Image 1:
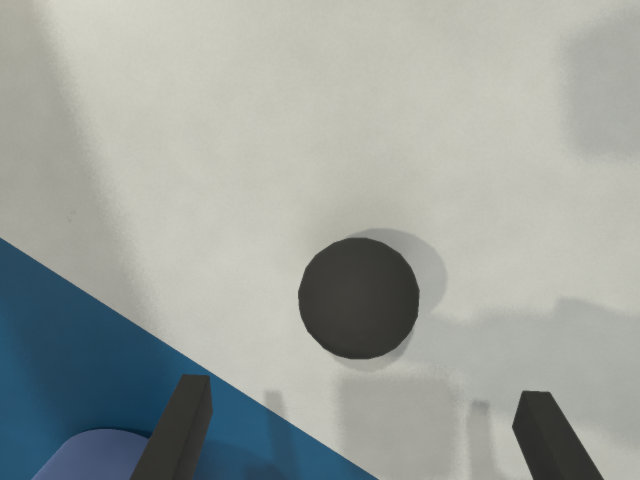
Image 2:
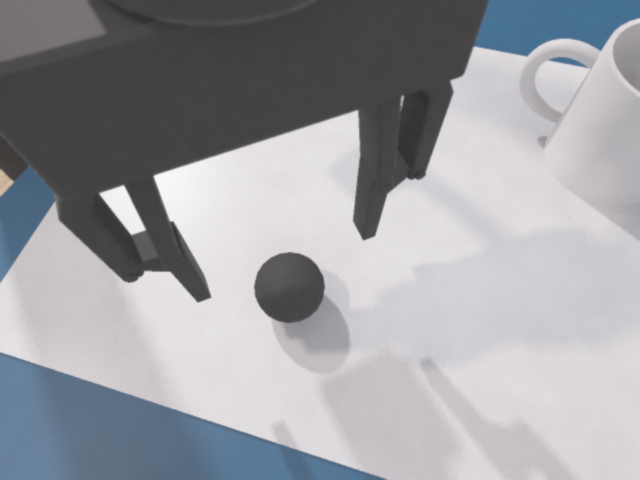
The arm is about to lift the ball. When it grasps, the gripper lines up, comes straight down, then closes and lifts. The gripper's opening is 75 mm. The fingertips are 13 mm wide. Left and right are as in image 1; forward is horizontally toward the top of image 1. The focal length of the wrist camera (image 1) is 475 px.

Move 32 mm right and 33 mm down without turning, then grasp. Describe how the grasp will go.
A finger hits the ball on the way in.
